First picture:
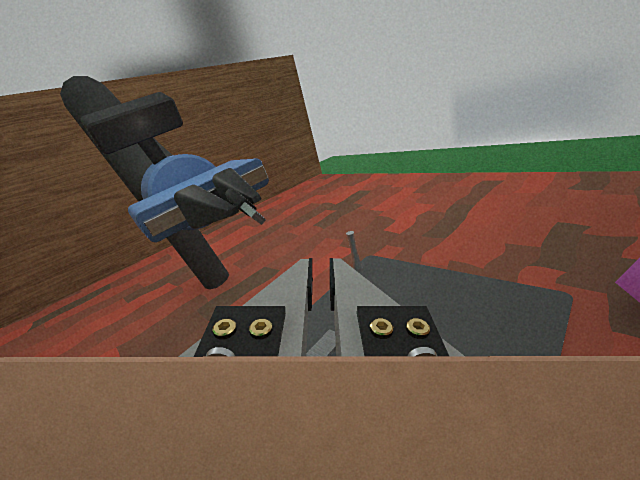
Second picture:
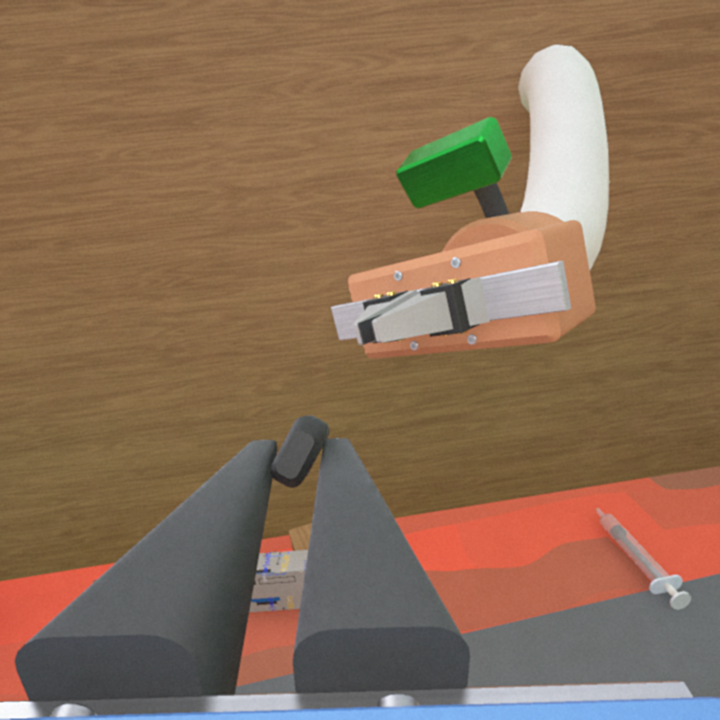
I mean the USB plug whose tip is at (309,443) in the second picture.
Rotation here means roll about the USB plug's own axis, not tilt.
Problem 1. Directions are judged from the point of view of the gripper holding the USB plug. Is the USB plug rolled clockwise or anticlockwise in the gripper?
clockwise

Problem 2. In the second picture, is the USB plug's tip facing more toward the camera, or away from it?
away

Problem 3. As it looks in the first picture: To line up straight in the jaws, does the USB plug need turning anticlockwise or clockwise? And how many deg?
clockwise, 29°

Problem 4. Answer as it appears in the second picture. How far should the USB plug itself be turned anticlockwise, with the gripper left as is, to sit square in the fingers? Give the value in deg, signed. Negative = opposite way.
29

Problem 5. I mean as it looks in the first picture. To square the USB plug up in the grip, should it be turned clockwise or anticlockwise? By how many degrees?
clockwise, 29°
